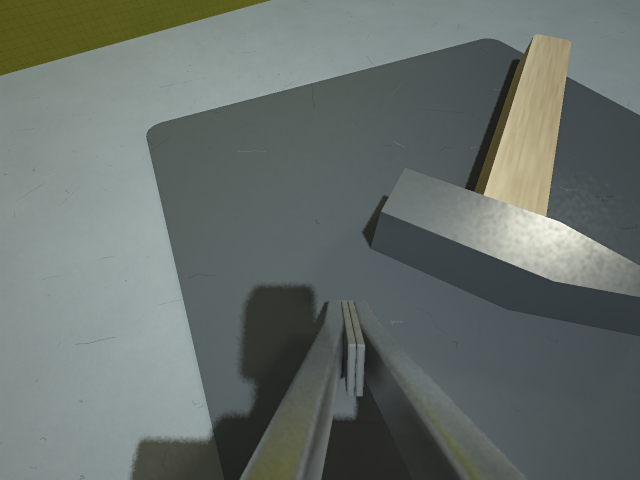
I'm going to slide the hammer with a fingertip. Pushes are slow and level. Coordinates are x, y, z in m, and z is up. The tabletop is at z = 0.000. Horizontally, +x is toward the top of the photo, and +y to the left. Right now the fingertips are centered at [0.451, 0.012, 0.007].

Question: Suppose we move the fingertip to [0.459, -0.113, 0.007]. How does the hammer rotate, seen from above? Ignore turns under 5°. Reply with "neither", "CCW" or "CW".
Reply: CCW

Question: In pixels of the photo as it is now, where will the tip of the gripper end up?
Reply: [634, 301]

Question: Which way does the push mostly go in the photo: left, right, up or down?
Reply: right

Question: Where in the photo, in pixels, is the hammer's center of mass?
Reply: [492, 230]
